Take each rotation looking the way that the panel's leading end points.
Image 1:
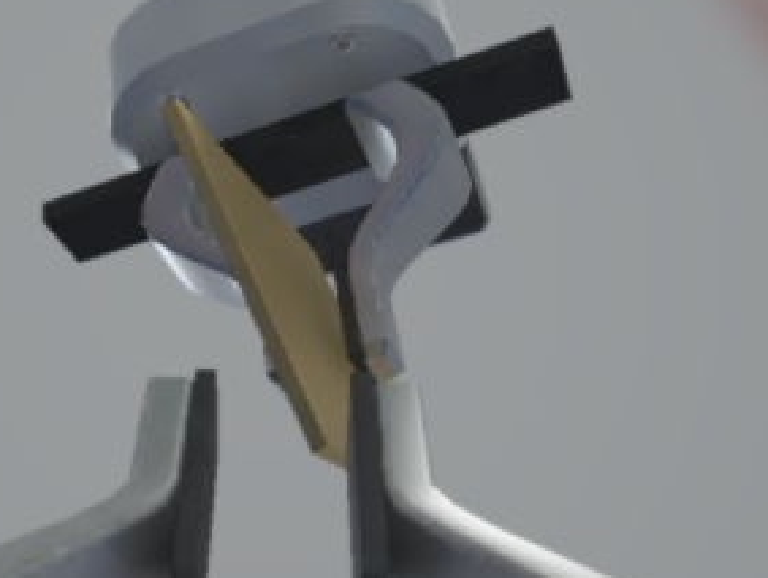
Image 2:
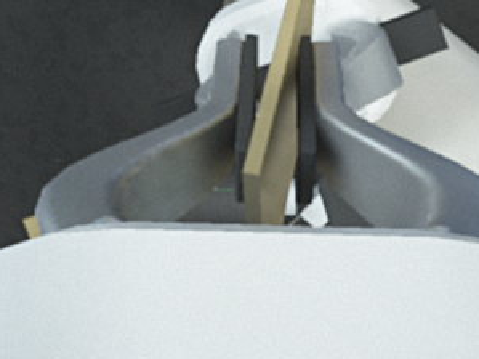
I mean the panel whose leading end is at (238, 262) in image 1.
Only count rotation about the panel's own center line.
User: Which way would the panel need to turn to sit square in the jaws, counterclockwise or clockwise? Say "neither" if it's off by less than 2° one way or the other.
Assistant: counterclockwise
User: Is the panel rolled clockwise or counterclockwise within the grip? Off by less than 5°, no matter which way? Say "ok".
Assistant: clockwise
